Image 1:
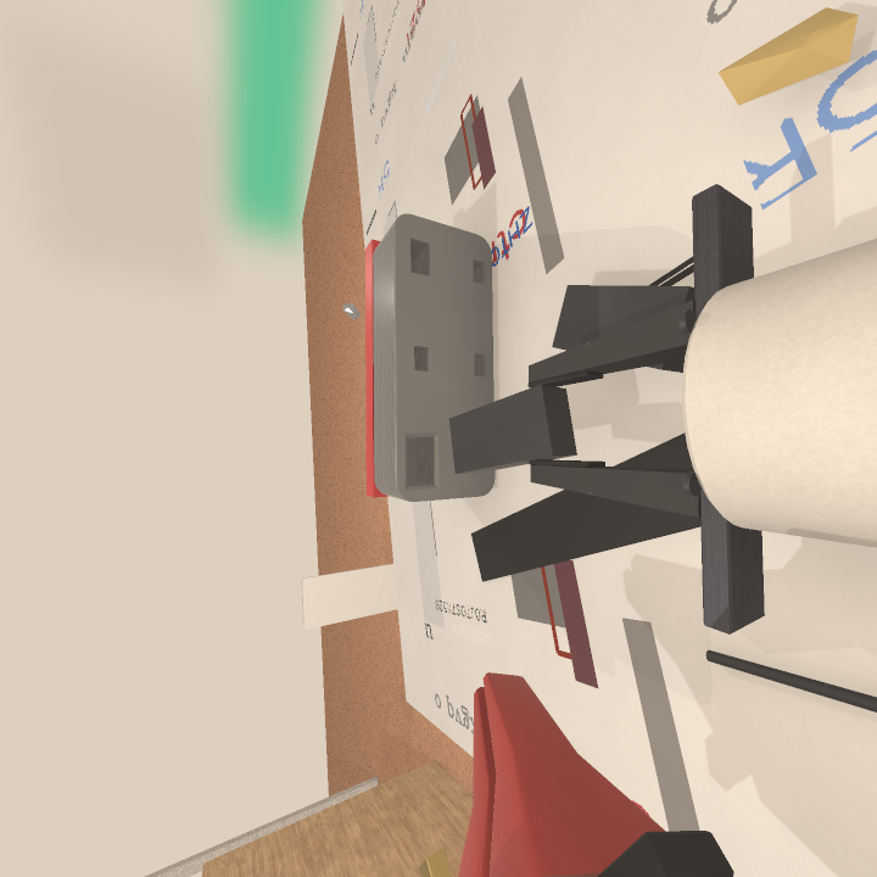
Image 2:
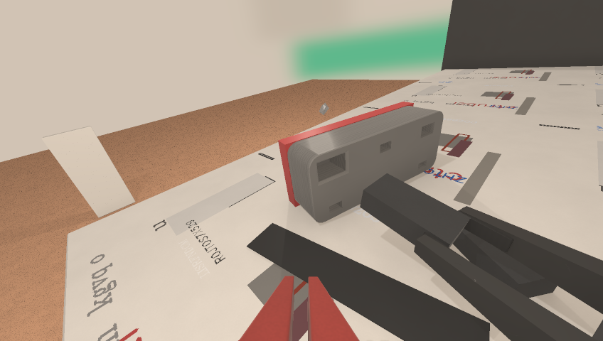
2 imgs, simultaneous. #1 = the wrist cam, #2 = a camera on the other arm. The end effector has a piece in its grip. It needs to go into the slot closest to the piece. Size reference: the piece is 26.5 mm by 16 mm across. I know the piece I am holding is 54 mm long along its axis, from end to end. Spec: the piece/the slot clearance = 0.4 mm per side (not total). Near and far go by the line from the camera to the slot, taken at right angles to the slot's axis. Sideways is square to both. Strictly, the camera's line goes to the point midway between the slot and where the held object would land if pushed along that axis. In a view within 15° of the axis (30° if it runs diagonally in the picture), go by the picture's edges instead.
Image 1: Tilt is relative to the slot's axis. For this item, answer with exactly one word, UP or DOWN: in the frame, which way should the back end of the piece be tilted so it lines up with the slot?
DOWN
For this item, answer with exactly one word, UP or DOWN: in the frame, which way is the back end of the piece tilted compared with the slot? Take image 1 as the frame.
UP
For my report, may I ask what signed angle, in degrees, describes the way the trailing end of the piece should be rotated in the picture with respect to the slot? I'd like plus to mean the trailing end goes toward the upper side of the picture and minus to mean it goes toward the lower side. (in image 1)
-10°
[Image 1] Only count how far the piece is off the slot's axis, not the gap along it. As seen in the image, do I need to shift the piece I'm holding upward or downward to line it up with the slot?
downward
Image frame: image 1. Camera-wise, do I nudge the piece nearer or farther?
nearer
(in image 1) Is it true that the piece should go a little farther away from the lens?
No
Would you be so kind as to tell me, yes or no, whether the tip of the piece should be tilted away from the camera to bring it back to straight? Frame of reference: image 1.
Yes
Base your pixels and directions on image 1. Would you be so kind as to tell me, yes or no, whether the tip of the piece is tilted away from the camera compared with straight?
No
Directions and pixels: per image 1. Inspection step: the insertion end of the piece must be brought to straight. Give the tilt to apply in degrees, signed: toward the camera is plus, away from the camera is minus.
-10°
